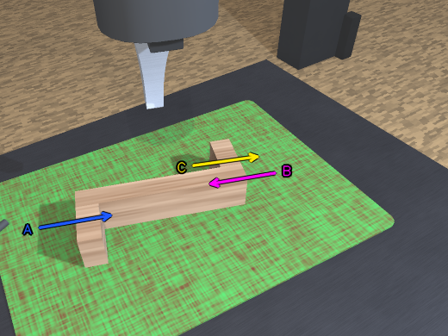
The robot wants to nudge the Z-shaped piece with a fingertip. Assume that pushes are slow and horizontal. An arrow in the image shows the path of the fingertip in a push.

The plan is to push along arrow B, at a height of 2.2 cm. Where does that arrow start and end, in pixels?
From (274, 173) to (210, 183)

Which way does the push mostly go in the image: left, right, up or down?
left

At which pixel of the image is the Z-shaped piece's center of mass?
(162, 198)

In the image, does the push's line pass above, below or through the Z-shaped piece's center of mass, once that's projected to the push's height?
Through it

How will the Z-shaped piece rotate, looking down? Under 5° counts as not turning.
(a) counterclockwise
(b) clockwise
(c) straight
c
